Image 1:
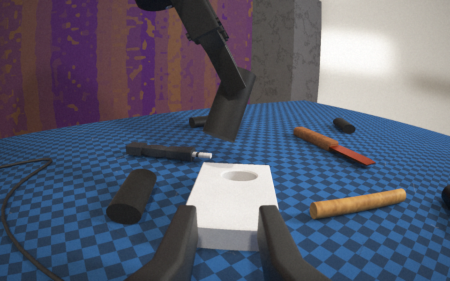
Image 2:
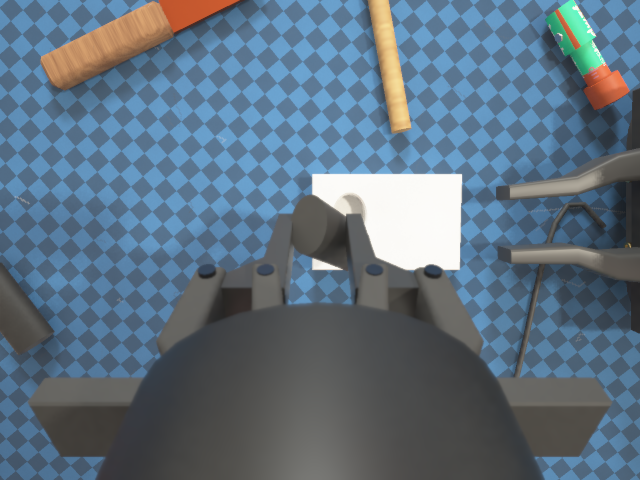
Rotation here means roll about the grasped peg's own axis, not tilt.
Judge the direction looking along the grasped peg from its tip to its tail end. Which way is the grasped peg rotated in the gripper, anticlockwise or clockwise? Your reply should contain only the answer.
Anticlockwise
